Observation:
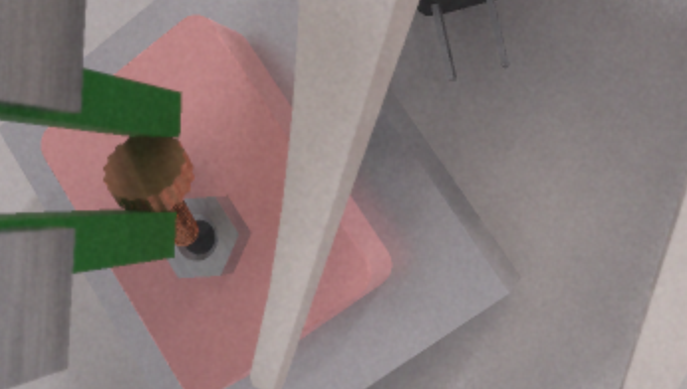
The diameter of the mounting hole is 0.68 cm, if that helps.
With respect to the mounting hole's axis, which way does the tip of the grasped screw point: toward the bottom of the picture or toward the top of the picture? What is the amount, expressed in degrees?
down, 32.4 degrees

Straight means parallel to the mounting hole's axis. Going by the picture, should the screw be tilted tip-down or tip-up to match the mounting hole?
tip-up

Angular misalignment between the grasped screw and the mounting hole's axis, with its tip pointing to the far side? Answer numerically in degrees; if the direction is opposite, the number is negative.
9.4

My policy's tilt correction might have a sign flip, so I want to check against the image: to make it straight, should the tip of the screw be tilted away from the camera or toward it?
The tip should be tilted toward the camera.

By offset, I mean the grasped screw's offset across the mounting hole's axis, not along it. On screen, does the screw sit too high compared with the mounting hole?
Yes

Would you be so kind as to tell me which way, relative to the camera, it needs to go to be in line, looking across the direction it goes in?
Toward the camera

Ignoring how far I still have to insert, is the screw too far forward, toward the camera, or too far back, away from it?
It's too far back.

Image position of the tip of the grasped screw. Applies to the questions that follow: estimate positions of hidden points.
(184, 233)

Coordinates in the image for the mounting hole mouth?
(196, 237)

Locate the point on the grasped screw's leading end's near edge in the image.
(199, 233)

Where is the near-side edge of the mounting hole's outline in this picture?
(212, 235)

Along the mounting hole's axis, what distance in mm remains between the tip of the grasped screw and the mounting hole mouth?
2.7 mm

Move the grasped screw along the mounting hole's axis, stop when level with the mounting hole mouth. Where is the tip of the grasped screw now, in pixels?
(190, 232)
